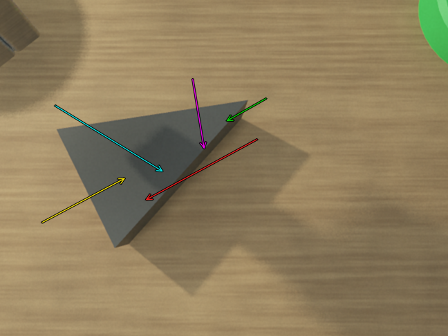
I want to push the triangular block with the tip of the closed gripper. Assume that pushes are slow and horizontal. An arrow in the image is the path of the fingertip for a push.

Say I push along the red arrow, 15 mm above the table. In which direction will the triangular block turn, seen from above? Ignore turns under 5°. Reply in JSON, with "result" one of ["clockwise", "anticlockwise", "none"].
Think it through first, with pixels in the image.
The push goes from (257, 139) to (146, 199).
In the image, it goes mostly left.
The center of mass is at (145, 162).
The push's line passes below the center of mass.
Pushing left, below the center of mass, turns it clockwise.
Answer: {"result": "clockwise"}
